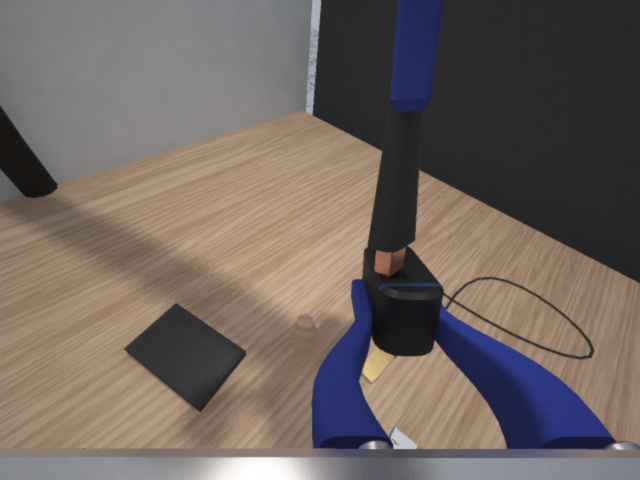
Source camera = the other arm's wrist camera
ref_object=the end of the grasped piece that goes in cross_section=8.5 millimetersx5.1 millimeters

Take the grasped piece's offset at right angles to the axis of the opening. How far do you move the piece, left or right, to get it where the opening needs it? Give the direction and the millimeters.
1.8 mm right
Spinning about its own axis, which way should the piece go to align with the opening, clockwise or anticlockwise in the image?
It should go anticlockwise.
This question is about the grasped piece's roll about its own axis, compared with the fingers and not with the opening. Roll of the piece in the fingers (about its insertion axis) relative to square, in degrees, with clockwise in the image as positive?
26°
